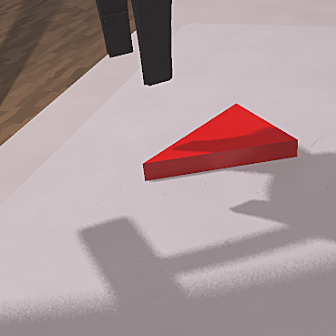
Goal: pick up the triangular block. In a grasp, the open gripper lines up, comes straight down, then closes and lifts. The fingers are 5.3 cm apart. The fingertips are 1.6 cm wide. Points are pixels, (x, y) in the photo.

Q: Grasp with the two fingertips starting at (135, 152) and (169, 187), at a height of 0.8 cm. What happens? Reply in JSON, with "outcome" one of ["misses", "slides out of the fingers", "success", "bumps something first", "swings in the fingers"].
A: {"outcome": "success"}
